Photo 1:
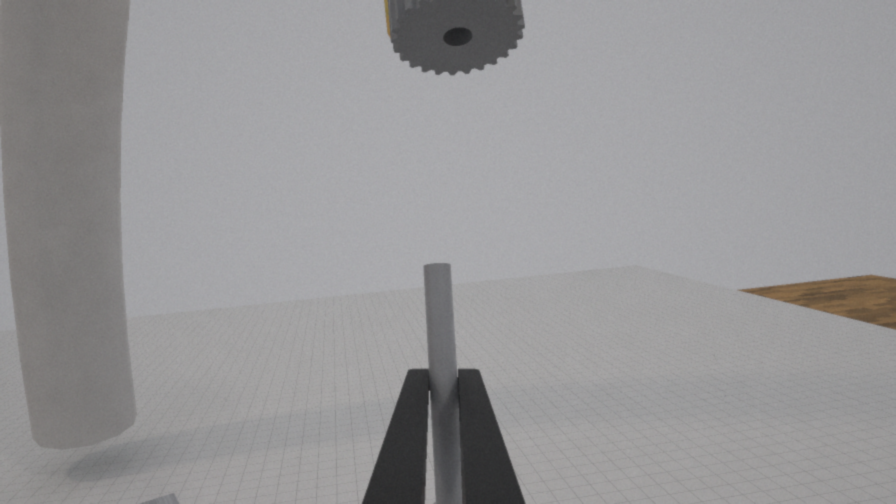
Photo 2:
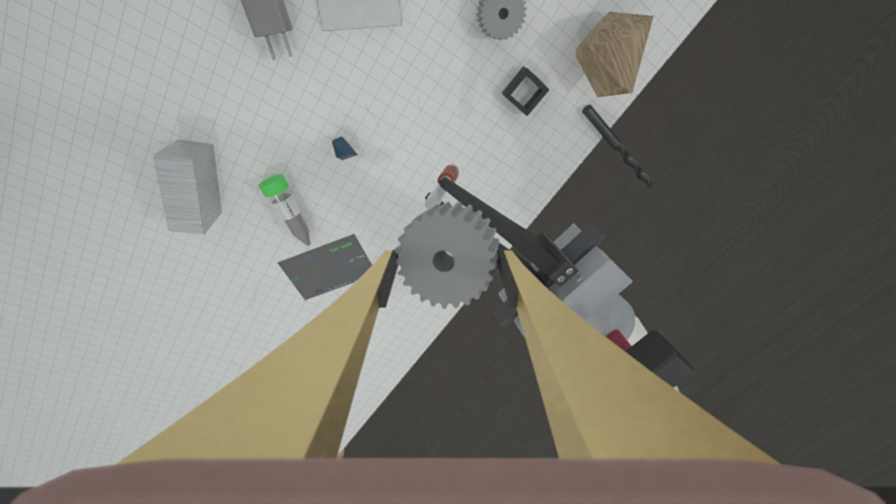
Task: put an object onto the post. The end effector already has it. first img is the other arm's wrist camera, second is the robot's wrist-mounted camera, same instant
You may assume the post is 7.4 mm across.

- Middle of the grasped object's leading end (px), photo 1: [457, 36]
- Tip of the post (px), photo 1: [437, 265]
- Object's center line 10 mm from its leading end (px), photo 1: [454, 5]
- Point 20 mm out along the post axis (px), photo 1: [432, 193]
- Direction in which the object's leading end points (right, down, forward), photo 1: [0.09, 0.95, -0.30]
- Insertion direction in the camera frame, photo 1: [0.06, 0.98, -0.19]
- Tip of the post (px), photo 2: [431, 204]
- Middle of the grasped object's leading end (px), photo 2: [454, 246]
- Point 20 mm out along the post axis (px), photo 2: [425, 213]
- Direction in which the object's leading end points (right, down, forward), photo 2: [0.21, -0.28, 0.94]
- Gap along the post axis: 57.6 mm
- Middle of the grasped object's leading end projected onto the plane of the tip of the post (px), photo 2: [463, 211]
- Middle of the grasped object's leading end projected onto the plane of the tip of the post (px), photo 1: [472, 253]
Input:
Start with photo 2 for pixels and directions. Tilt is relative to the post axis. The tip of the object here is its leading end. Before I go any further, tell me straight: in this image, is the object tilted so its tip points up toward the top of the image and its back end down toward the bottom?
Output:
No
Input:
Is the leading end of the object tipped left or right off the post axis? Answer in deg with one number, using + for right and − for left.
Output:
6.2
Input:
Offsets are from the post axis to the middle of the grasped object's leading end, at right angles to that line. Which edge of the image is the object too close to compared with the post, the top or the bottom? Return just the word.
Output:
bottom
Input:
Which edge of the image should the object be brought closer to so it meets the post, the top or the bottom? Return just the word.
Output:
top
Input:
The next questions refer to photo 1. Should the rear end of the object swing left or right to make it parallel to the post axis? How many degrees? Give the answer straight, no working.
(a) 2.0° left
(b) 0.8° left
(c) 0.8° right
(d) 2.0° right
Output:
d
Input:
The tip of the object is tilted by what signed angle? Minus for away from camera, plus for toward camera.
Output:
+6.7°
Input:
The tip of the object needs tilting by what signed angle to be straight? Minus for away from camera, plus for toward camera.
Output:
-6.7°
